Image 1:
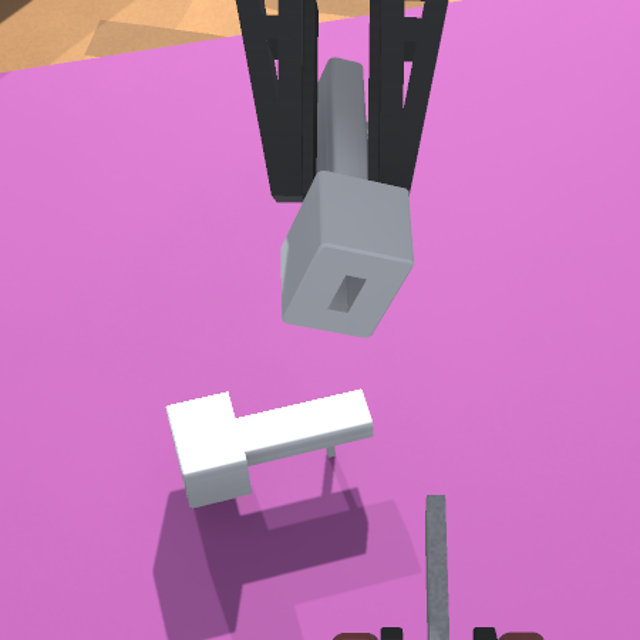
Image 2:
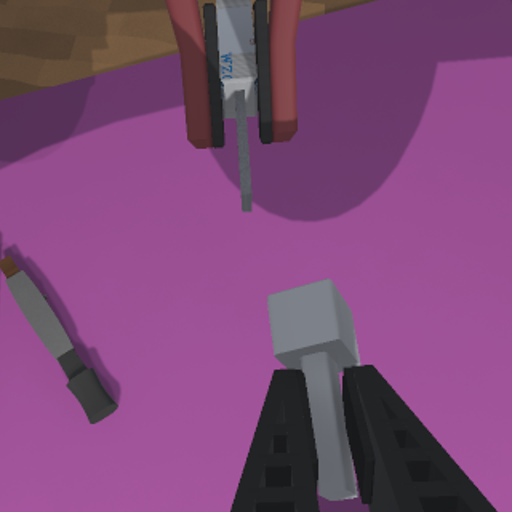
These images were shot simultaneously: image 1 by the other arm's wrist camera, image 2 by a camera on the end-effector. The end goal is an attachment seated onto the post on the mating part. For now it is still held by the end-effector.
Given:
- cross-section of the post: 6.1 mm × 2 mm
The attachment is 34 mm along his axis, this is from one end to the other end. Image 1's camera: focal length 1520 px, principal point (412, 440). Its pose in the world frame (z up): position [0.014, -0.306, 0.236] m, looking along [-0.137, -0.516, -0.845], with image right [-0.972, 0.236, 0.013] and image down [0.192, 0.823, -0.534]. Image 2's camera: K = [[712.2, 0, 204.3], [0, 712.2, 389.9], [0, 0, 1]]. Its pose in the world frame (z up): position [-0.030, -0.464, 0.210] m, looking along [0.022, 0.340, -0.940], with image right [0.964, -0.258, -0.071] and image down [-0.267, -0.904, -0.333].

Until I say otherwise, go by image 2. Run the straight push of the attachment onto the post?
Not yet. Swing the attachment's back end 3° left, pivoting on its leading end. Twist it 20° clockwise, as seen from its back end. Move the attachment 10.1 mm left and 5.3 mm to the far side. Then slide it straight on.

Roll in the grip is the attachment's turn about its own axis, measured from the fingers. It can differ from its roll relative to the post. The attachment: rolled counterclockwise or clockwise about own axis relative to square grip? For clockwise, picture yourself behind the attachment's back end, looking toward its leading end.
counterclockwise
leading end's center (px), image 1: (346, 294)
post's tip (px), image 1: (434, 509)
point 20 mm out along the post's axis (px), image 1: (431, 361)
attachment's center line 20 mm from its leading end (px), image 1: (340, 165)
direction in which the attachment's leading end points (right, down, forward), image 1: [0.06, 0.84, -0.54]
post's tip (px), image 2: (246, 203)
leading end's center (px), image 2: (310, 303)
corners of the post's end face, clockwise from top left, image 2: (241, 194), (251, 193), (252, 211), (242, 212)
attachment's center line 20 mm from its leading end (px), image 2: (326, 411)
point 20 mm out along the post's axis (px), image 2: (253, 295)
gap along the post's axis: 25.2 mm
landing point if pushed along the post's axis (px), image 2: (298, 181)
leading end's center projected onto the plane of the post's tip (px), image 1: (344, 481)
